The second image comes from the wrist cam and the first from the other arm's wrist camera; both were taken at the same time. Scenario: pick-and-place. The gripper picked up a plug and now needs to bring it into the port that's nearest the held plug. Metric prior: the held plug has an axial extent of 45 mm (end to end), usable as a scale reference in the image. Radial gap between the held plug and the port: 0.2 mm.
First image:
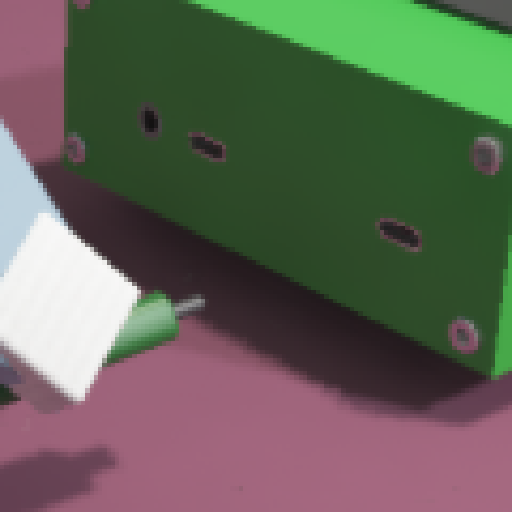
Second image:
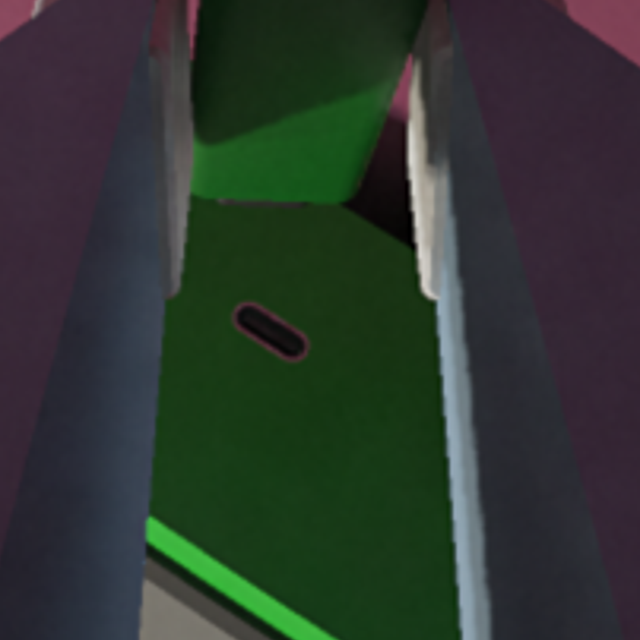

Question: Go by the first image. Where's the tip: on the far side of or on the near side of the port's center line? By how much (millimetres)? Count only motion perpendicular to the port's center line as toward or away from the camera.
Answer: 0 mm

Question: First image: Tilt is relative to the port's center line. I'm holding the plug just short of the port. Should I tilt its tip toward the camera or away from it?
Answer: Away from the camera.

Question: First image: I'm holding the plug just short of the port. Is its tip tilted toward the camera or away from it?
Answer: Toward the camera.

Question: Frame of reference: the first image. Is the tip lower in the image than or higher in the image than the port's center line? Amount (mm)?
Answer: 0 mm

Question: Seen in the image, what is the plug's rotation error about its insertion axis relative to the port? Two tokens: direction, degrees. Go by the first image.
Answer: anticlockwise 34
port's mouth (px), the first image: (400, 233)
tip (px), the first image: (190, 306)
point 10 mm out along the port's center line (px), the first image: (356, 248)
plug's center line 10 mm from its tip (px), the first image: (133, 328)
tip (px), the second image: (262, 193)
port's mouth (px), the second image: (270, 331)
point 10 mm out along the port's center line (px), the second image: (268, 306)
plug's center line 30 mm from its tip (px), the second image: (301, 37)
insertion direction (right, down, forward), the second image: [0.00, 0.44, 0.90]
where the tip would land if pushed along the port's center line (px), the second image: (271, 331)
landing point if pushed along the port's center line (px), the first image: (399, 233)
